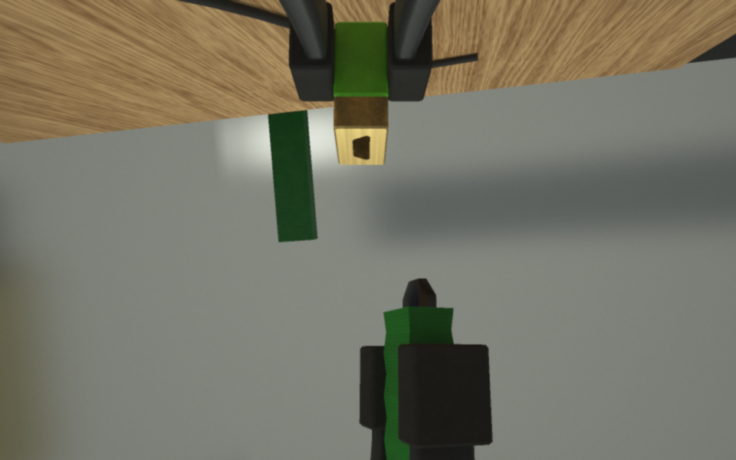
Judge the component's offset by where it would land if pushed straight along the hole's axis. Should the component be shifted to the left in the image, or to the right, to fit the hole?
It should be shifted to the left.
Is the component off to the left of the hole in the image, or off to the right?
It's off to the right.
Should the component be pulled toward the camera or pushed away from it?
pushed
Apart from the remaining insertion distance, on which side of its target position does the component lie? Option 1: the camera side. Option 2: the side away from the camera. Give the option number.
1
